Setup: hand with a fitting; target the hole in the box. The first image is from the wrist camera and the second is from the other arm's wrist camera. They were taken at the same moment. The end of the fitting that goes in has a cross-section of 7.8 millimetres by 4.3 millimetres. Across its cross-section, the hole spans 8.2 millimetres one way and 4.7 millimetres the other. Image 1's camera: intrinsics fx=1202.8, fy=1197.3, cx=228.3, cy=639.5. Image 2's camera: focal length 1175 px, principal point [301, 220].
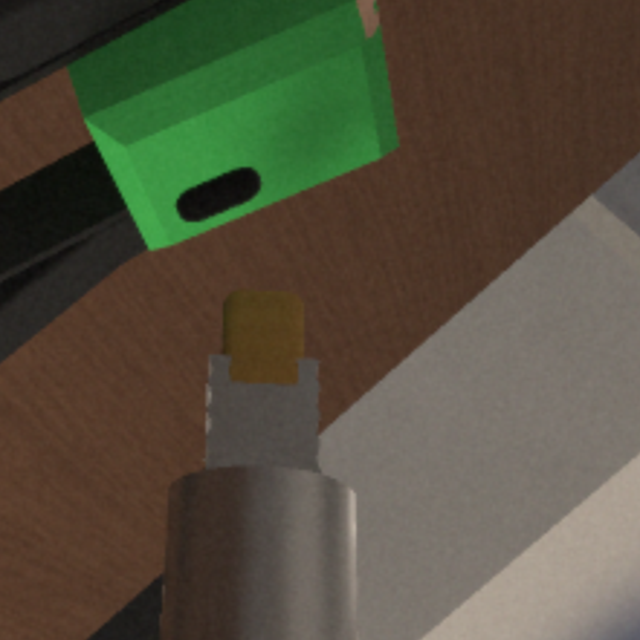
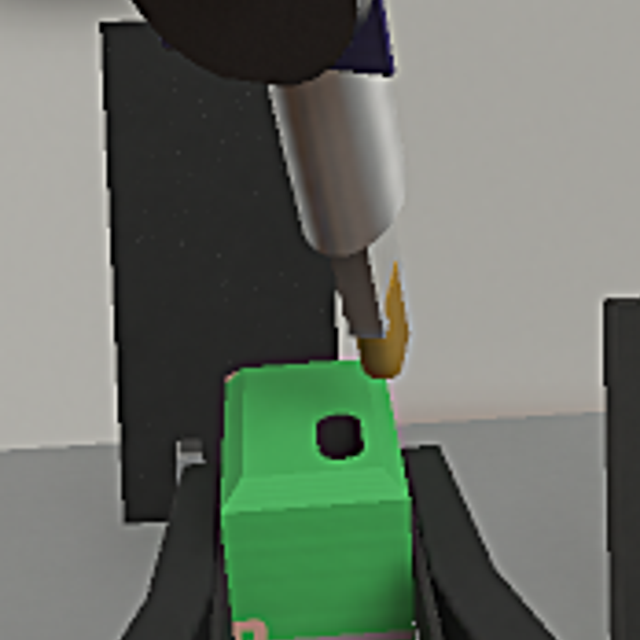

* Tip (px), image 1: [263, 305]
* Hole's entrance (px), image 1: [218, 195]
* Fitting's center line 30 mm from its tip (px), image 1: [260, 578]
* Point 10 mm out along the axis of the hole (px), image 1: [248, 277]
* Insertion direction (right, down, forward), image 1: [-0.28, -0.89, 0.36]
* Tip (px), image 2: [386, 352]
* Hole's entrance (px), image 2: [339, 436]
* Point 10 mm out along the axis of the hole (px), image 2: [334, 355]
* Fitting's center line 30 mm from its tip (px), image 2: [339, 122]
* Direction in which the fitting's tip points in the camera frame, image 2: [0.18, 0.75, 0.63]
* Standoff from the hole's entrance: 9.6 mm
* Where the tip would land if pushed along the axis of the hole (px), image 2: [390, 430]
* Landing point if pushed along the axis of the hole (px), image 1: [235, 229]
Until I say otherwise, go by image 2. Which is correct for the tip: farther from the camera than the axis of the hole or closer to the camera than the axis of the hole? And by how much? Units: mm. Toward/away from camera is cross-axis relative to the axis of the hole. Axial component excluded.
Farther, 0.6 mm
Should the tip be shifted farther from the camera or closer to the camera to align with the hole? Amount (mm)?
Closer, 0.6 mm
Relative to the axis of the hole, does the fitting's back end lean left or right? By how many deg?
Left, 6.4°
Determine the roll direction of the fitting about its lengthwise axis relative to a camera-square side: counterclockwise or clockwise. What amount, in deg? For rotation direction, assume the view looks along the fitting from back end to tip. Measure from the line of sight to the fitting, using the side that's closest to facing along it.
Clockwise, 18.5°
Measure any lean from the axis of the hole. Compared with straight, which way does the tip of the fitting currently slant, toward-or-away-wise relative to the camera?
Away from the camera
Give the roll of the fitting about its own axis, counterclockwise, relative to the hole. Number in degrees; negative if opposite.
-17.4
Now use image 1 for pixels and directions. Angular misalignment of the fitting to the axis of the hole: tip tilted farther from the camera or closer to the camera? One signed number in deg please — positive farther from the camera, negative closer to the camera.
7.5
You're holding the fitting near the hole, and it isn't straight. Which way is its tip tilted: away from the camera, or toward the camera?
away
